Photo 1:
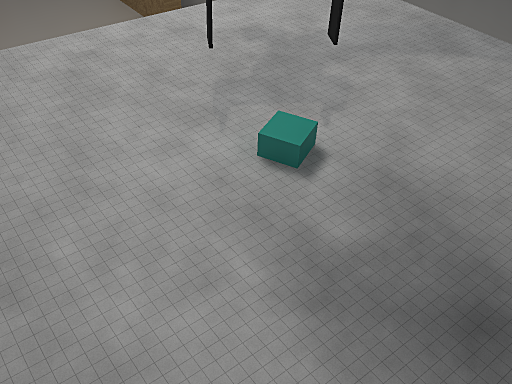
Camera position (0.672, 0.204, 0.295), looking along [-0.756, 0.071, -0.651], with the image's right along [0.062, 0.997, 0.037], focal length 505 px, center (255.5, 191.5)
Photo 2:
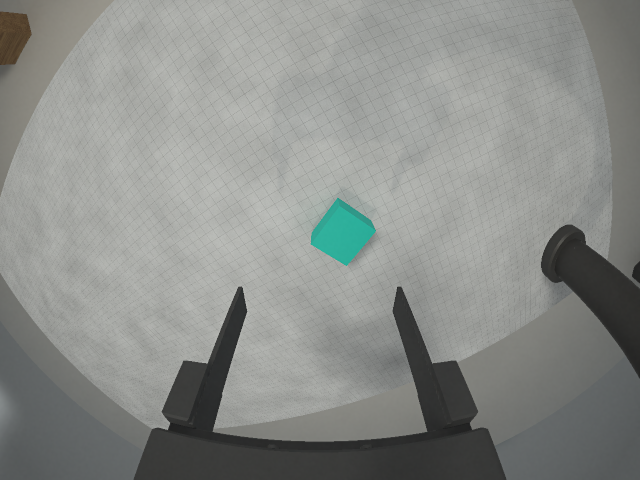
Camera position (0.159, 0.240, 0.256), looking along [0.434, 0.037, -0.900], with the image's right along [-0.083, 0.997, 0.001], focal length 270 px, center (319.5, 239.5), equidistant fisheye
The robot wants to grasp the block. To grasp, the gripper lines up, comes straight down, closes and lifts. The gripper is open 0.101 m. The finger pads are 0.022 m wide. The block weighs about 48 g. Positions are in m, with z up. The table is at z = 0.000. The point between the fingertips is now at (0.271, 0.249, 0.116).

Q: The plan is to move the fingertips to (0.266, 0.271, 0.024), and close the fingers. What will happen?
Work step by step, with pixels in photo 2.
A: Open fingertips: (290, 237) and (394, 237)
Their height above the table: 0.024 m
Way in: clear.
The fingers overlap it by 0.003 m from their tips.
Width at the pads: 0.061 m
Once gripped, the pads press on it head-on.
Weight: about 48 g
Center of mass: (342, 231), 0.001 m horizontally from the middle of where it's gripped
The pads can hold that.
Answer: It's held firmly, and lifts cleanly.

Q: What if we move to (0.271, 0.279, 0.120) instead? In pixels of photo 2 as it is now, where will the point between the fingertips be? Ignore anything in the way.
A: (364, 307)

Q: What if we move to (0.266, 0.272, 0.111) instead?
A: (354, 292)

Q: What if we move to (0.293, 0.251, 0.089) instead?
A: (319, 301)

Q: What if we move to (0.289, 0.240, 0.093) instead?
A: (306, 299)

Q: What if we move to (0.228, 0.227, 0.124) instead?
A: (285, 245)

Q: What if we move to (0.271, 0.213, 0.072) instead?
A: (274, 263)

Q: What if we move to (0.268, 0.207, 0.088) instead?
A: (263, 269)

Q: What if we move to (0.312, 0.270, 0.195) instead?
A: (350, 440)
